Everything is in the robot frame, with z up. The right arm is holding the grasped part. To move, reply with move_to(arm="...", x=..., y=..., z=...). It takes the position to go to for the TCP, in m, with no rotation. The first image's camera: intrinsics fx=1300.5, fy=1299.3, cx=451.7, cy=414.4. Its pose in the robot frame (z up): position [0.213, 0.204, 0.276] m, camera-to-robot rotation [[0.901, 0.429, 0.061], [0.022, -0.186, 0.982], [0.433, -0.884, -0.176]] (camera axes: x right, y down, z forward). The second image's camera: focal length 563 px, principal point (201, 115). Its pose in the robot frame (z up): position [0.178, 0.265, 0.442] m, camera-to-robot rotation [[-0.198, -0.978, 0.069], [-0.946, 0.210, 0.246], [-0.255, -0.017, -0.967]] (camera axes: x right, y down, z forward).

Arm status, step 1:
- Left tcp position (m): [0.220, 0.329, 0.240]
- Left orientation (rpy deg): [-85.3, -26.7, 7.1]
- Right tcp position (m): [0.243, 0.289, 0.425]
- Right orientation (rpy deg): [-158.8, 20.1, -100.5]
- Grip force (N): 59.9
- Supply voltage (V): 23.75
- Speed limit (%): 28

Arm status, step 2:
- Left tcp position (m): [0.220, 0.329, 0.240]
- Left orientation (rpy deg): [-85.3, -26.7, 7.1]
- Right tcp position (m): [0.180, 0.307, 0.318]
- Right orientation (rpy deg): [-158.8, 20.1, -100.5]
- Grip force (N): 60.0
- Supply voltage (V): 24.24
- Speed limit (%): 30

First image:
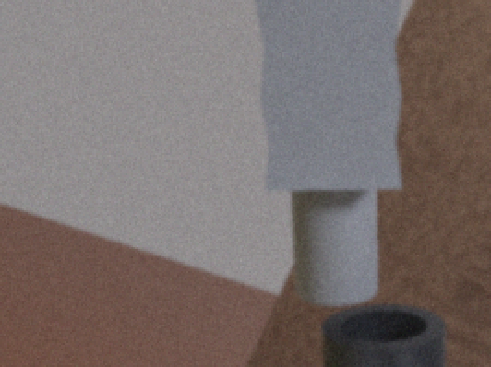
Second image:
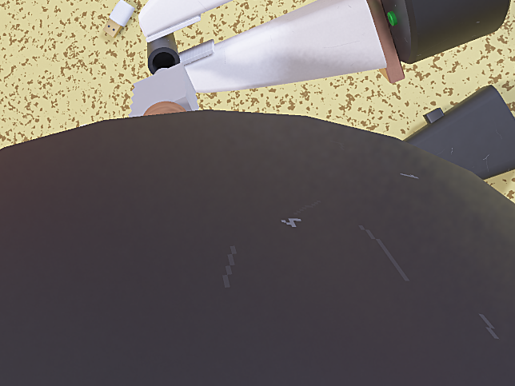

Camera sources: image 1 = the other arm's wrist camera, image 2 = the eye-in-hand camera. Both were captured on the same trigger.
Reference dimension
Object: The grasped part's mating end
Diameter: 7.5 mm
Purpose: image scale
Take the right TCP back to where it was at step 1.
move_to(arm="right", x=0.243, y=0.289, z=0.425)

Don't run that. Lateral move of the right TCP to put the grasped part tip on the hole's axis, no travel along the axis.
move_to(arm="right", x=0.184, y=0.306, z=0.320)
